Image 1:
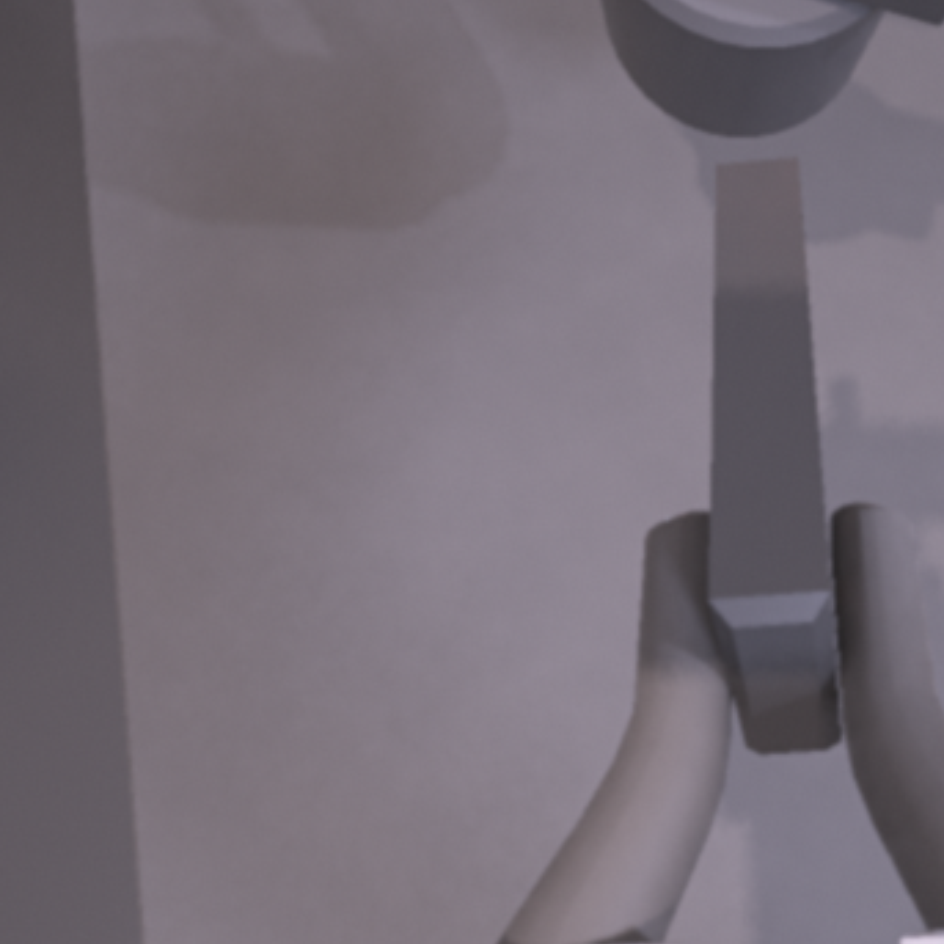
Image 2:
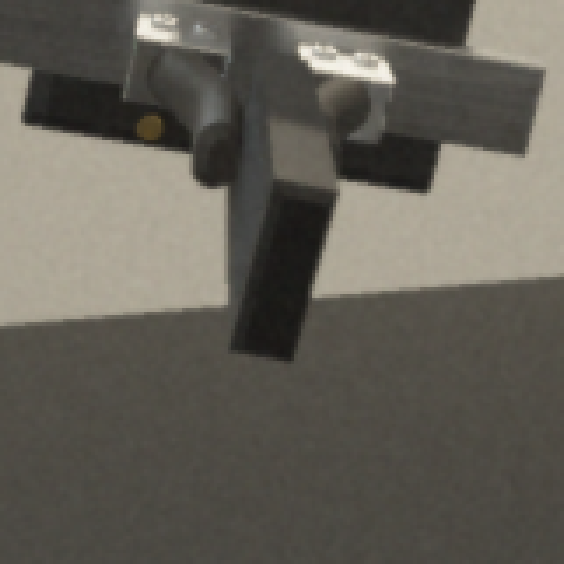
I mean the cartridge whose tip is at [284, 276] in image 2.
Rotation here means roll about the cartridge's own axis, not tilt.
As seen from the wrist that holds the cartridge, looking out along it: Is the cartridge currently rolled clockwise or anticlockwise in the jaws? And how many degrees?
2° anticlockwise
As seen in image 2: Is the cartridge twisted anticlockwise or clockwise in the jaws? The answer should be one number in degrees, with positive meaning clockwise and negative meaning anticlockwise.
2
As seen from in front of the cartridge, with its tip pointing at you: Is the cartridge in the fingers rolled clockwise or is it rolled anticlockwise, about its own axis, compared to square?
clockwise
